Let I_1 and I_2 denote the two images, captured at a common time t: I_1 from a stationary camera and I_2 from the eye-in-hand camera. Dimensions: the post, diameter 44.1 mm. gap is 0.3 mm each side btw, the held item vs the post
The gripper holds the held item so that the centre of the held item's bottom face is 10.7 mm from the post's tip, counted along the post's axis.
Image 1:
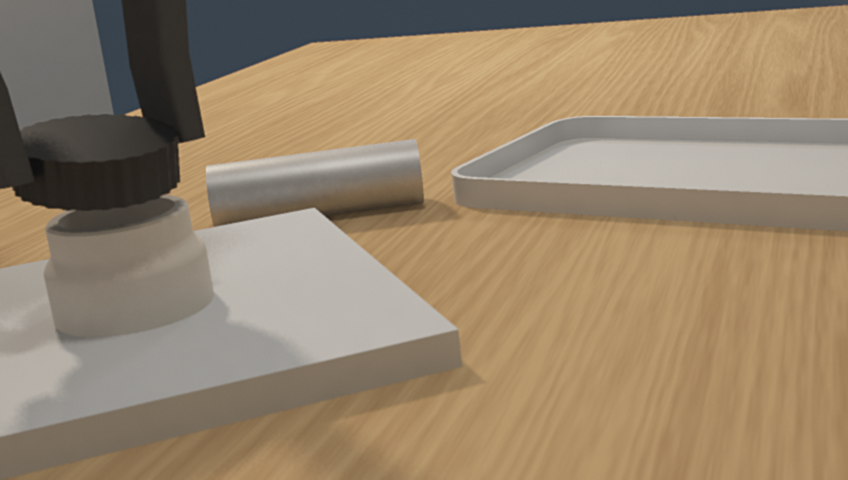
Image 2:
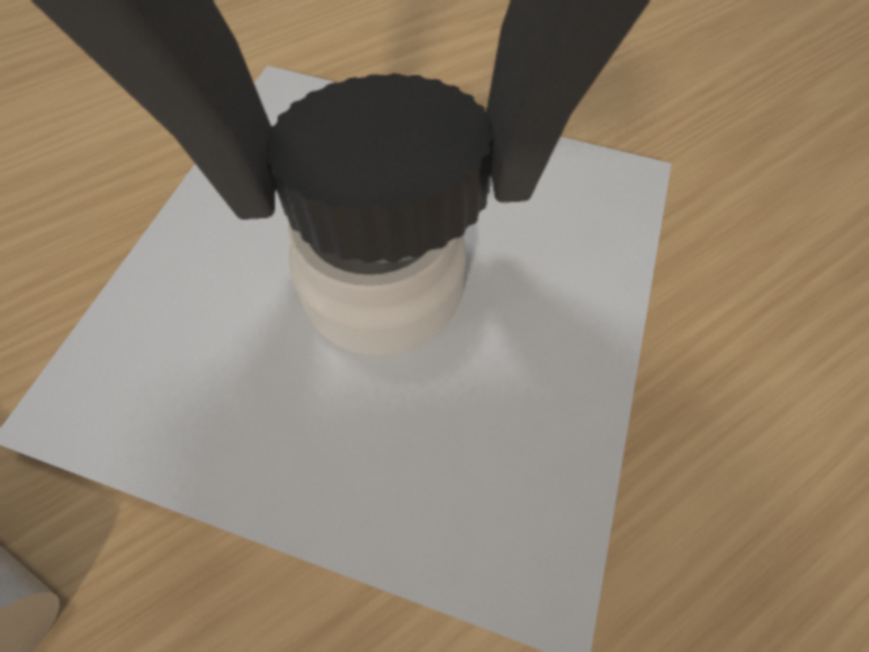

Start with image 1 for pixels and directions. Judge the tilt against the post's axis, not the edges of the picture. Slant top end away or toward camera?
away

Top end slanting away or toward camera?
toward

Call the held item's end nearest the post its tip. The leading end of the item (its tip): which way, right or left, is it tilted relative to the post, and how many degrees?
Left, 5.7°

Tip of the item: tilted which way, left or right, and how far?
5.7° to the left

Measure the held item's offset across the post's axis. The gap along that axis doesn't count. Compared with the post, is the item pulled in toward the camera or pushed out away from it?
Pulled in

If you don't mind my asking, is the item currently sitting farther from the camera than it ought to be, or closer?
closer

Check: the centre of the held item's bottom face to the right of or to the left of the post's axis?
left

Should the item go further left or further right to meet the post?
right

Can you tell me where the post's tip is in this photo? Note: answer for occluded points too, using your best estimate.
(117, 212)

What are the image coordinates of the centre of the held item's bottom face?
(98, 182)

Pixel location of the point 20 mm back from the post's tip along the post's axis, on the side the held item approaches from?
(104, 150)

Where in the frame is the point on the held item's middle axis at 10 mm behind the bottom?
(95, 151)

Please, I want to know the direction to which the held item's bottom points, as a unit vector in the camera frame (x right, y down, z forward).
[-0.03, 0.93, 0.38]

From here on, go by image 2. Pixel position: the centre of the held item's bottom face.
(386, 187)

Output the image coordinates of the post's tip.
(372, 216)

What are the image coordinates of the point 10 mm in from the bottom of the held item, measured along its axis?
(381, 151)

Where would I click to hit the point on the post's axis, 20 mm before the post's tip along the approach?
(364, 158)

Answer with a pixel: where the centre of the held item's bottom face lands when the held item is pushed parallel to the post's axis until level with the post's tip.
(389, 215)

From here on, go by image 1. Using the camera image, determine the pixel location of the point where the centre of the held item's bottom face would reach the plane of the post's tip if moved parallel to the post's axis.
(104, 216)

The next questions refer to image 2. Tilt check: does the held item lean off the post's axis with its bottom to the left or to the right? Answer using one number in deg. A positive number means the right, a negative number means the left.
1.5
